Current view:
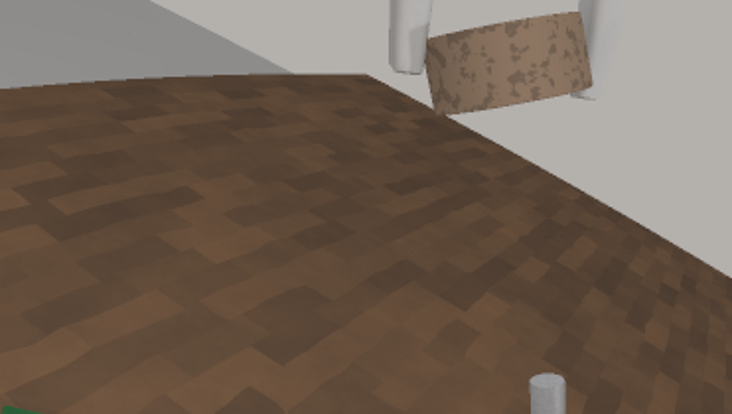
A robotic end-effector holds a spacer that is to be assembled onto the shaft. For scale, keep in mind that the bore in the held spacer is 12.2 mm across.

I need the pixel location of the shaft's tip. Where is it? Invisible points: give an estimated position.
[547, 380]
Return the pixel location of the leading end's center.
[514, 99]
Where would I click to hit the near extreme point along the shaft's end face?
[547, 387]
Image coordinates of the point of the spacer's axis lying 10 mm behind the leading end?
[504, 46]
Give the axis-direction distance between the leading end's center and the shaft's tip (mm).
56
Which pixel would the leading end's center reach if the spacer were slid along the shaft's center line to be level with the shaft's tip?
[522, 378]
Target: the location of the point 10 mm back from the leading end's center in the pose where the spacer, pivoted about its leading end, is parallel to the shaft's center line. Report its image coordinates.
[512, 45]
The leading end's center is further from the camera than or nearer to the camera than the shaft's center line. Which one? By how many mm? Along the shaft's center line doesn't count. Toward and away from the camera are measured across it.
1 mm further
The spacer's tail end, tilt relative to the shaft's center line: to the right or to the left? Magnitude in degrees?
9 degrees left
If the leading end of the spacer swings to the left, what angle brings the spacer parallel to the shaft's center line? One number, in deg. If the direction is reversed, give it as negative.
9
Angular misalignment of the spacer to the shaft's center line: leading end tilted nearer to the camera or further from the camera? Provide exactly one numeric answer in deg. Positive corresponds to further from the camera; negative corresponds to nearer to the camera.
0
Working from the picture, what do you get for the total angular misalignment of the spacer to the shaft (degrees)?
9
